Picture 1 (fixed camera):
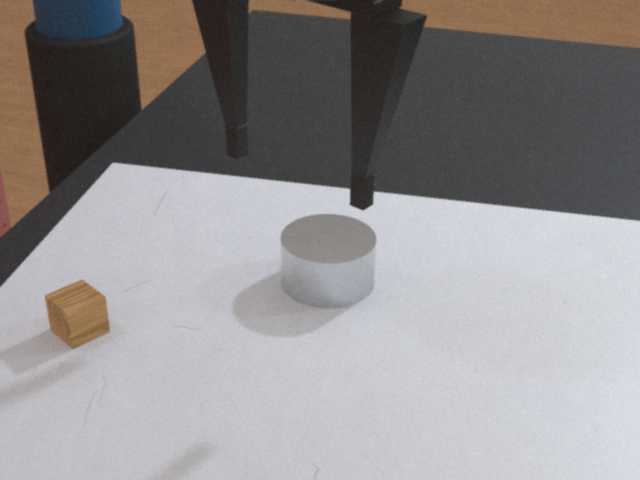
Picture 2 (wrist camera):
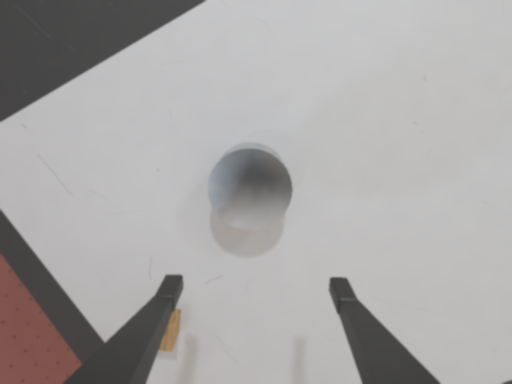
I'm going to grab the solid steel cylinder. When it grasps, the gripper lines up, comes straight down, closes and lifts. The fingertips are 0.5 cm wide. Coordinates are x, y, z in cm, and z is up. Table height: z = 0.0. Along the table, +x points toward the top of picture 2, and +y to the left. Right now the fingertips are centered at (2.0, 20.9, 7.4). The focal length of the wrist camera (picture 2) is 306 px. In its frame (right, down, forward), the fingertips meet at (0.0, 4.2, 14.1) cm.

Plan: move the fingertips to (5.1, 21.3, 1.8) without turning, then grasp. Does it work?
Yes.

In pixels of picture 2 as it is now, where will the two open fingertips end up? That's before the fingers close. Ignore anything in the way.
(195, 186) and (305, 187)

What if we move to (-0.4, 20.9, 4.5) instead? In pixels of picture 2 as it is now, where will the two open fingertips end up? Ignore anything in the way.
(198, 291) and (315, 293)

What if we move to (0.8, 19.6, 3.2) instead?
(222, 260) and (333, 262)
